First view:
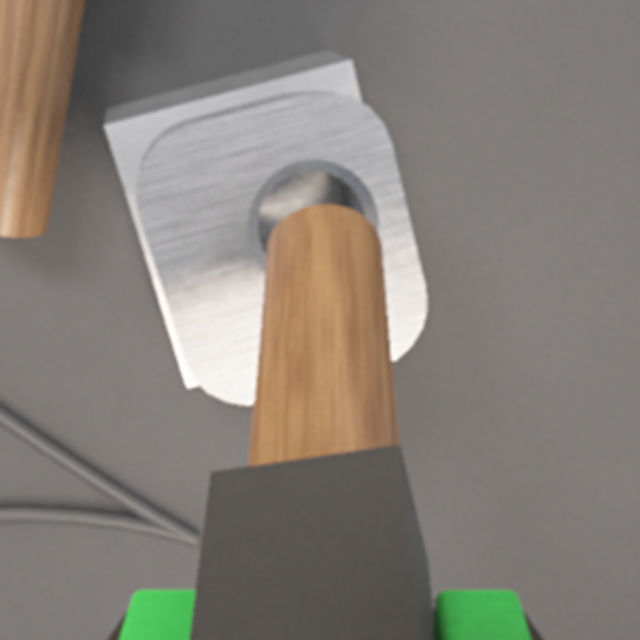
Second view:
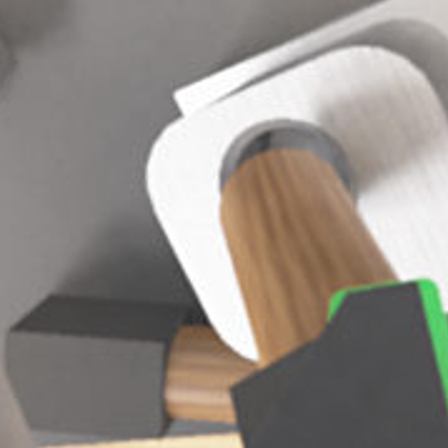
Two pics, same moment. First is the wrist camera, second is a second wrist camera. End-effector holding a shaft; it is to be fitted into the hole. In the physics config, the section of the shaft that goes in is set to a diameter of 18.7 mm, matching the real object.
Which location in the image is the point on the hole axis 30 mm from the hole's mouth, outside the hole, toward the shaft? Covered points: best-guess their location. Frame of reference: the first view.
(349, 257)

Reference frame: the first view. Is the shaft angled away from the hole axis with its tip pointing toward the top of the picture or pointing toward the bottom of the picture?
Up

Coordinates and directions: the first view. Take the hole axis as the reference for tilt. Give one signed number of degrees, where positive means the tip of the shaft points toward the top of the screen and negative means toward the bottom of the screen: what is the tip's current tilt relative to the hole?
26

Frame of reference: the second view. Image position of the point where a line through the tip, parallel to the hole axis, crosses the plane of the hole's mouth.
(303, 186)

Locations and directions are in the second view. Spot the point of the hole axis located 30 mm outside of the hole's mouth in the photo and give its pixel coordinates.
(218, 257)

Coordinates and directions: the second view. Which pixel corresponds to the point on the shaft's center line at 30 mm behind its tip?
(324, 304)

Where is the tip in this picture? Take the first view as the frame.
(324, 253)

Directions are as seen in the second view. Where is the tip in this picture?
(282, 208)

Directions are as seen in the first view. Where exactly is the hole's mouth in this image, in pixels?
(314, 227)

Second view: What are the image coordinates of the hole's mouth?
(287, 188)

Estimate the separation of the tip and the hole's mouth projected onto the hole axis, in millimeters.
11 mm

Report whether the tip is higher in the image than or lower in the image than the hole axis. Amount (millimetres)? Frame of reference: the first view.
Lower, 3 mm

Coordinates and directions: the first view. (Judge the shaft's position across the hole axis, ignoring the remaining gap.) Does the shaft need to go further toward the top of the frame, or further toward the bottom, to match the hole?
Further toward the top

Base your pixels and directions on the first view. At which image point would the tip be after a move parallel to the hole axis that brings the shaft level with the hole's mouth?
(313, 242)

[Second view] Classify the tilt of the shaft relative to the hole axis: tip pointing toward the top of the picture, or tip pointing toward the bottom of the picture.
Up

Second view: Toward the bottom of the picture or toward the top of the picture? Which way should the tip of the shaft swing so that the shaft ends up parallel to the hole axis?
Down
